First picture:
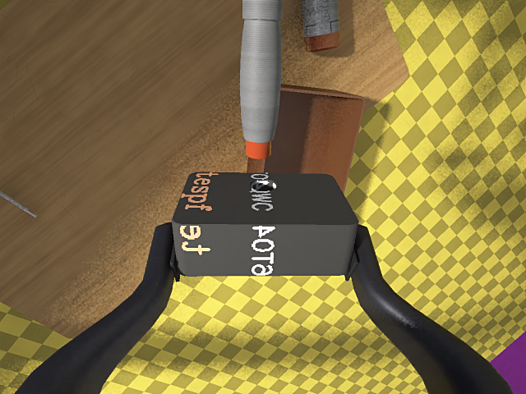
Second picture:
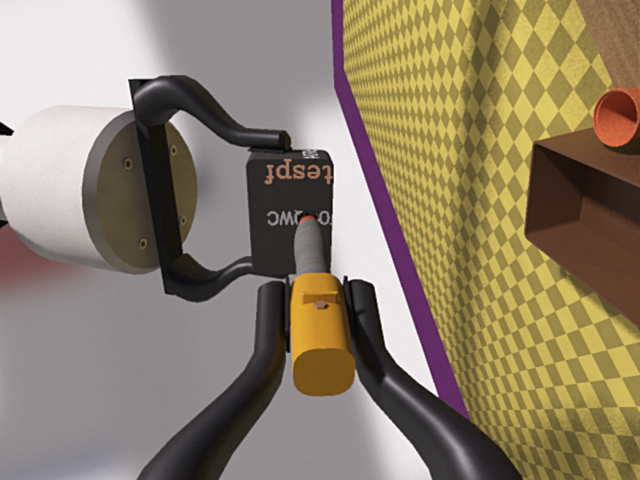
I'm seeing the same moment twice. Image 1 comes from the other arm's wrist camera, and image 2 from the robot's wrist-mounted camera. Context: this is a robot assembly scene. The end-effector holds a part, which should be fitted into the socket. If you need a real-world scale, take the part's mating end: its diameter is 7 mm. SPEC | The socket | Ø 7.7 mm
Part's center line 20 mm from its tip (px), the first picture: [260, 80]
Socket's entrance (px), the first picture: [263, 184]
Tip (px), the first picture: [258, 154]
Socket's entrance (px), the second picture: [308, 220]
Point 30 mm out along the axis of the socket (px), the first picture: [267, 78]
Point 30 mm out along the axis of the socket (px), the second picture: [312, 254]
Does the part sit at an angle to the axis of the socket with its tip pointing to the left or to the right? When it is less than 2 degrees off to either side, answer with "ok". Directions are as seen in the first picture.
ok
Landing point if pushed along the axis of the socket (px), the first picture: [257, 185]
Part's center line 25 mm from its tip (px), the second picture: [312, 256]
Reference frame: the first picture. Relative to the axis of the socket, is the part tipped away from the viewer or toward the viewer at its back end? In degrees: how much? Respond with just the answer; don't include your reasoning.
0 degrees
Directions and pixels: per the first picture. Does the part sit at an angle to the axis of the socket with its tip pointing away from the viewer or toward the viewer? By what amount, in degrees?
0 degrees
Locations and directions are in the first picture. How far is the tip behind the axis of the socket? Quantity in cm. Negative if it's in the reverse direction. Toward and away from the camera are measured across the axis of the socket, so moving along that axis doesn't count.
0.0
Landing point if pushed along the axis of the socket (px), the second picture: [307, 215]
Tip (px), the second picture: [308, 225]
